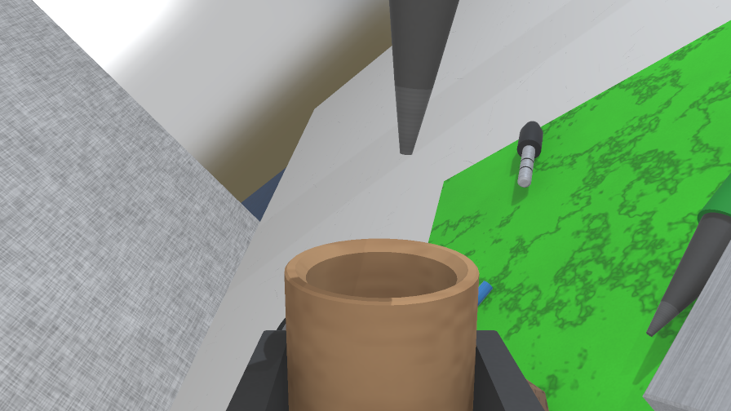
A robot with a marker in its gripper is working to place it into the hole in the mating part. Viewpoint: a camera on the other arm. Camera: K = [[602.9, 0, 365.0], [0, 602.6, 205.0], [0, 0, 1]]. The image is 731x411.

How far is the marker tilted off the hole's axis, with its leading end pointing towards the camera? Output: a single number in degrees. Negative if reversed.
-4

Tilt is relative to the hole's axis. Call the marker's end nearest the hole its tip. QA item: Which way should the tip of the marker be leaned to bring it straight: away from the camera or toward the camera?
The tip should be leaned 4° toward the camera.

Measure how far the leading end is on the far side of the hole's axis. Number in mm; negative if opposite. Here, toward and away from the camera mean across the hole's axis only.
-3.6

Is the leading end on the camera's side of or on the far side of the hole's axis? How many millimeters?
3.6 mm to the camera's side

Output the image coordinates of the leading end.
(406, 153)

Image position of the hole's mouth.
(381, 265)

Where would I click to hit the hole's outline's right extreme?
(457, 266)

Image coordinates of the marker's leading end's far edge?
(406, 152)

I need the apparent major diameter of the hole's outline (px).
152

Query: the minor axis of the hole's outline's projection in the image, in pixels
50

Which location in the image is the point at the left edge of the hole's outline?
(306, 264)

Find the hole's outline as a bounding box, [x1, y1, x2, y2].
[305, 243, 457, 293]

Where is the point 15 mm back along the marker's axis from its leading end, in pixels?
(417, 51)

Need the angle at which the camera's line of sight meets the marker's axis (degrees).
77

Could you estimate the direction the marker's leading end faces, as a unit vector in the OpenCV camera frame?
[-0.09, 0.95, 0.31]

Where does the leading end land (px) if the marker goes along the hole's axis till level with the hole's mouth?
(404, 273)
